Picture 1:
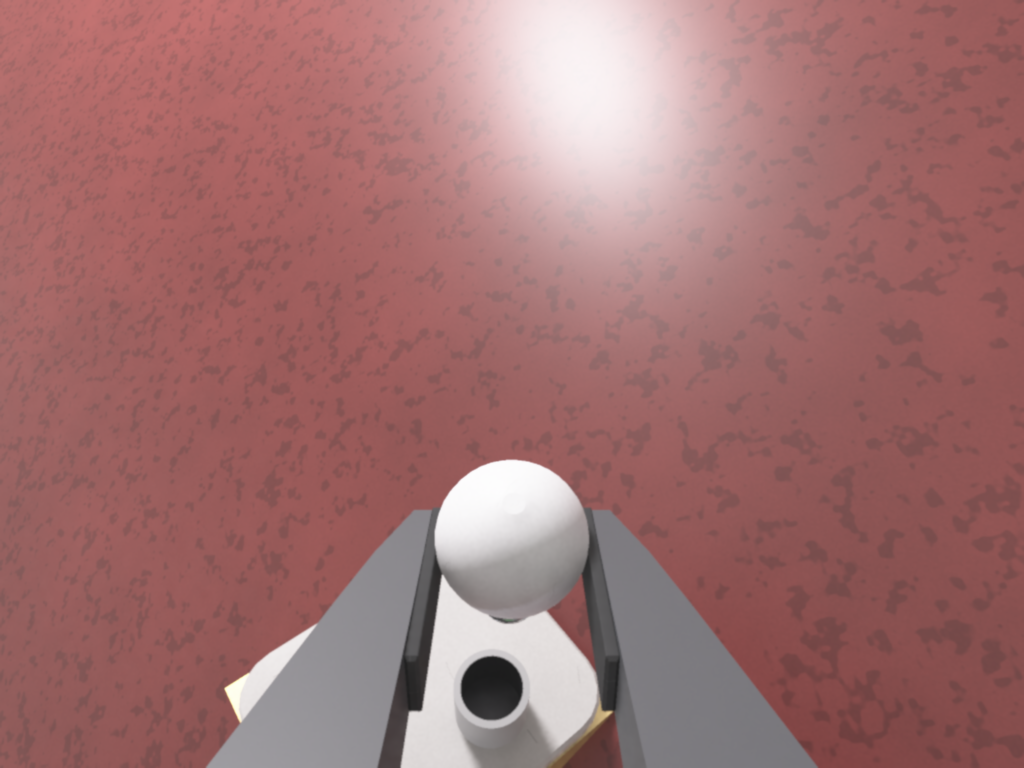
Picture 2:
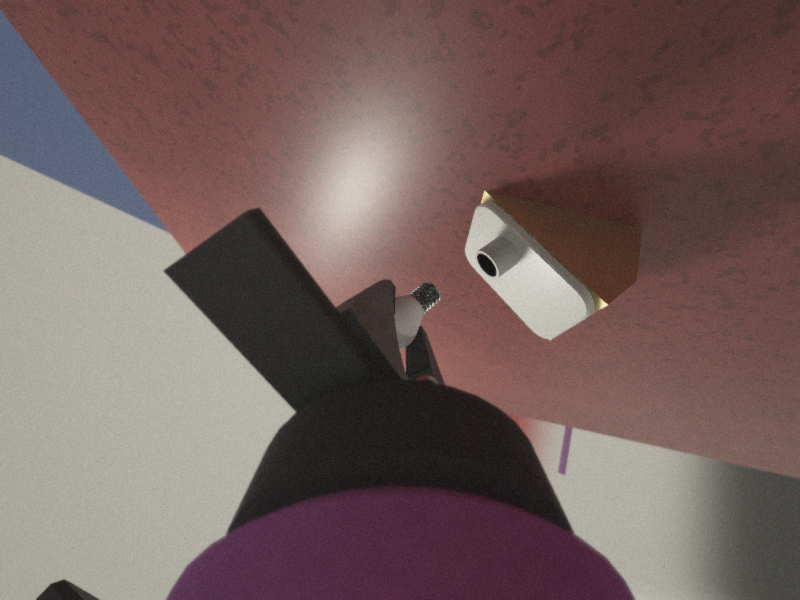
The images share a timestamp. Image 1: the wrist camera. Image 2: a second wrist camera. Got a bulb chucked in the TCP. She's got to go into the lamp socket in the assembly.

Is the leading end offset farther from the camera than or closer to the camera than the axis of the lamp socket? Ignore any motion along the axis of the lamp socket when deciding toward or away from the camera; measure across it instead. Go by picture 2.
Farther
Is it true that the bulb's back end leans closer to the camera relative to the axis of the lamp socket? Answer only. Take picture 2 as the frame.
Yes
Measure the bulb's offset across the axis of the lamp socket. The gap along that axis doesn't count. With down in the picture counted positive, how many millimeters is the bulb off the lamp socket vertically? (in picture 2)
-5 mm
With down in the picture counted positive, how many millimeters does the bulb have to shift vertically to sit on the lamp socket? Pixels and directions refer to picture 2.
5 mm
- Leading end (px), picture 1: (509, 594)
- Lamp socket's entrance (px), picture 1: (491, 687)
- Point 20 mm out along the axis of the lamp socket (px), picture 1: (493, 647)
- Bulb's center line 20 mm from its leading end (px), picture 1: (511, 553)
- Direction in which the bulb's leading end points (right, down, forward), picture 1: [-0.02, 0.60, 0.80]
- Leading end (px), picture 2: (432, 290)
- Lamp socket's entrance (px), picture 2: (486, 265)
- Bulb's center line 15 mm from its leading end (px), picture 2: (410, 308)
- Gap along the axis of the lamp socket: 28 mm
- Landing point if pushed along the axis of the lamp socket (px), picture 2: (476, 259)
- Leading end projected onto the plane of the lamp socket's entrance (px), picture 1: (505, 654)
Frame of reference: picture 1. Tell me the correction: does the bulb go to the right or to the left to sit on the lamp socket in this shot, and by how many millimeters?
To the left, 3 millimeters
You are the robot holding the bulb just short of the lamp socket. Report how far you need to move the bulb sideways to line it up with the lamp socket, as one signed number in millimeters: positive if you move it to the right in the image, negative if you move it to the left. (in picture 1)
-3 mm
